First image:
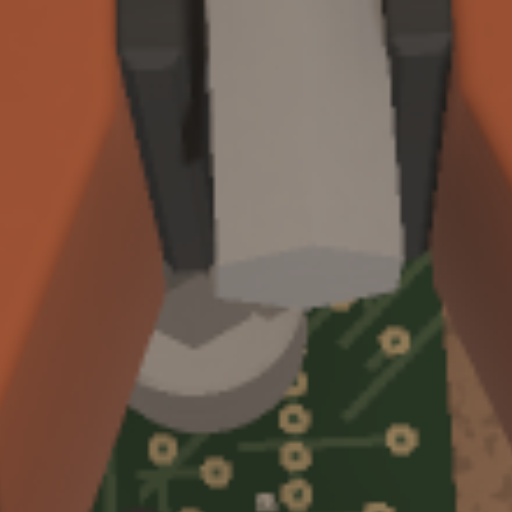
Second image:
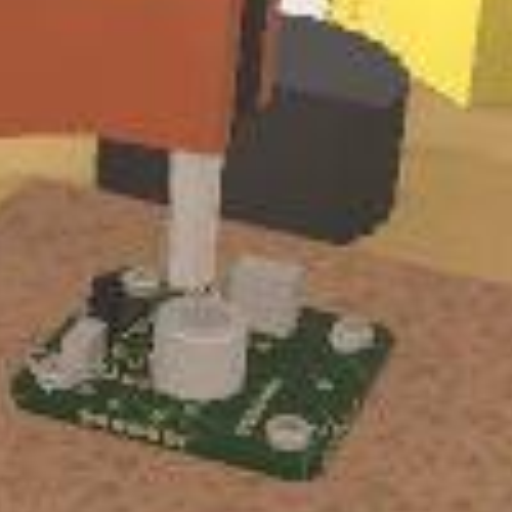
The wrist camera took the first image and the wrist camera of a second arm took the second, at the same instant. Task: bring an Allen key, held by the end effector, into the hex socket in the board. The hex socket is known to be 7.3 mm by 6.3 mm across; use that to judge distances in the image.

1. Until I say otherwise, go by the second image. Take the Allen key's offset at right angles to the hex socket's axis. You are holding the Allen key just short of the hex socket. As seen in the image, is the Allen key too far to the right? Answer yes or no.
No
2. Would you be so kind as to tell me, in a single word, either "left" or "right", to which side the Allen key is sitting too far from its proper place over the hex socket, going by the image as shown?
left
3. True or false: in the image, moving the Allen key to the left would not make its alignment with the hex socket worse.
False
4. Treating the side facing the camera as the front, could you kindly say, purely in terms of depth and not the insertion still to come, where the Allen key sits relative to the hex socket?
In front of it
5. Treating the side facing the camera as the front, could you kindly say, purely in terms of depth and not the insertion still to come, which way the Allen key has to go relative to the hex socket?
Toward the back
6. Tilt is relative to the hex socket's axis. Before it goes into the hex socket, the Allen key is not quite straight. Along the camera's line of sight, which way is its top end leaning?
Toward the camera
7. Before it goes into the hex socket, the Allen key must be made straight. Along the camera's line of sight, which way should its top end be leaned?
Away from the camera
